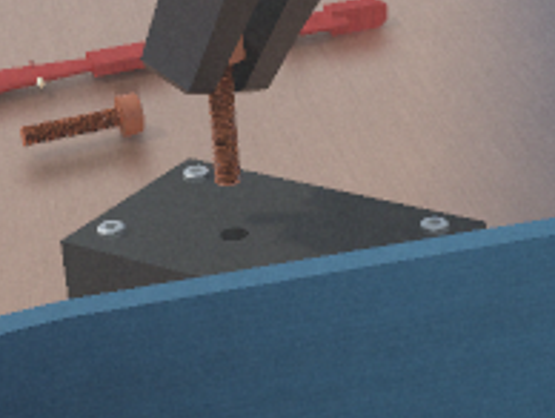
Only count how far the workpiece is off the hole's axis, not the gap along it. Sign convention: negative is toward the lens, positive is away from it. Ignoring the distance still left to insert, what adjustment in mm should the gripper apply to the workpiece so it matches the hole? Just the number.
-6

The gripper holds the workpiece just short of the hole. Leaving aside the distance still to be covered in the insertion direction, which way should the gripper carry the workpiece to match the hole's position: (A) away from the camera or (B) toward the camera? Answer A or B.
B
